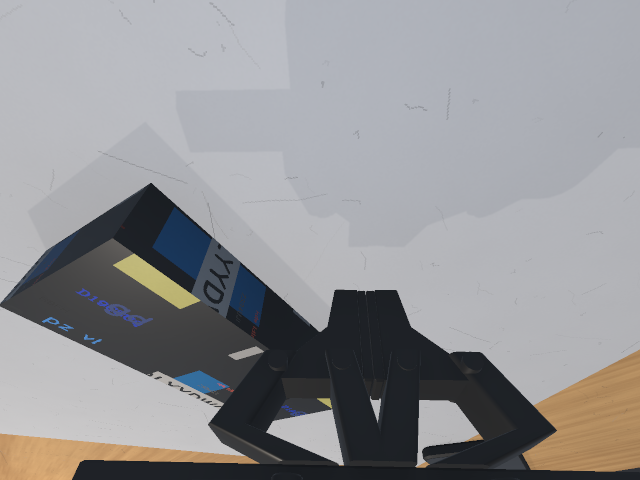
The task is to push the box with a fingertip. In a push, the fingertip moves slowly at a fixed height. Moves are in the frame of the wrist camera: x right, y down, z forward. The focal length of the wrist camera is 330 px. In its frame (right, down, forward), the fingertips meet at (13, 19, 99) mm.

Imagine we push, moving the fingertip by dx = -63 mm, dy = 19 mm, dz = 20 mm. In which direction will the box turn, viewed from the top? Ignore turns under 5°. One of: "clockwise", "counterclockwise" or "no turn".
counterclockwise

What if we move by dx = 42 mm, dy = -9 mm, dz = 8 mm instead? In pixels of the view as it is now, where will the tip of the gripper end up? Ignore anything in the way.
(491, 271)

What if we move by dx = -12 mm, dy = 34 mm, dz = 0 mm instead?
(323, 415)

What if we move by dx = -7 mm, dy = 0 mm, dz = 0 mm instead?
(342, 302)

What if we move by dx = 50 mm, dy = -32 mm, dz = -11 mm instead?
(555, 188)

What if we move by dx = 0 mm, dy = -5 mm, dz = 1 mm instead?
(363, 284)

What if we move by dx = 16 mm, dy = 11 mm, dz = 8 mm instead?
(410, 331)
